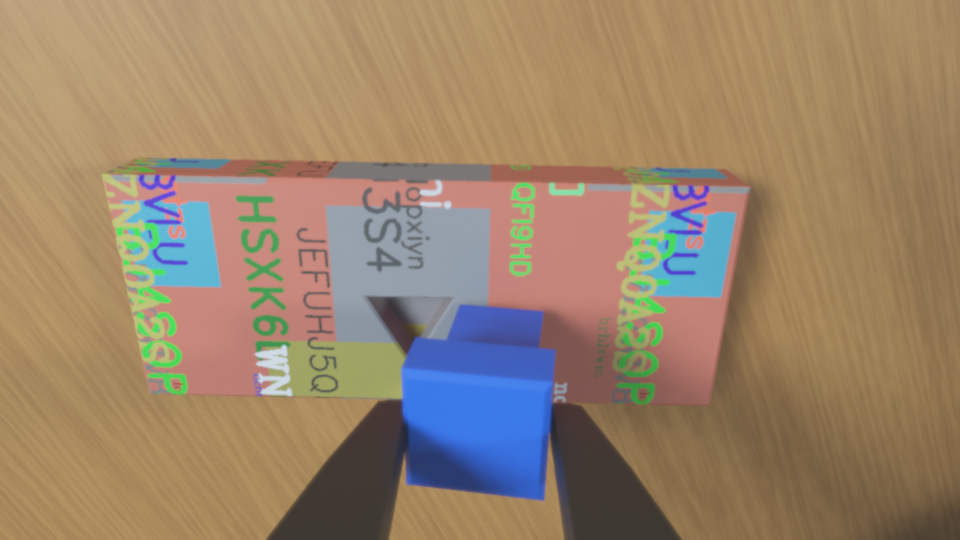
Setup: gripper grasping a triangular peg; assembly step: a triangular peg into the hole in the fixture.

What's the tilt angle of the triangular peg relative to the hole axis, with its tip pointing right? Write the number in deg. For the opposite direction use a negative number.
+7
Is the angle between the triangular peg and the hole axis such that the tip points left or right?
Right
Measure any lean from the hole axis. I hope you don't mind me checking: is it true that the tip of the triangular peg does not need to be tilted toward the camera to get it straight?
Yes
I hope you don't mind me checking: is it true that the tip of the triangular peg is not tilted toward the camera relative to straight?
No
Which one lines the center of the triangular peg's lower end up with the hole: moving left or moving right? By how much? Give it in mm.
18.0 mm left
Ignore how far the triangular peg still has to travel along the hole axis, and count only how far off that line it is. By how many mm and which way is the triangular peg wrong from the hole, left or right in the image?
18.0 mm right
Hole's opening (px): (410, 320)
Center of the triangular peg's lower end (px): (500, 328)
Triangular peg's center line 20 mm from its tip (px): (486, 387)
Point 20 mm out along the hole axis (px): (397, 374)
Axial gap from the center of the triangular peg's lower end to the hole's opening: 2.6 mm
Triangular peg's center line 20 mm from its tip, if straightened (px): (502, 385)
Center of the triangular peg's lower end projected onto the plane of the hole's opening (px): (500, 322)
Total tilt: 8 deg
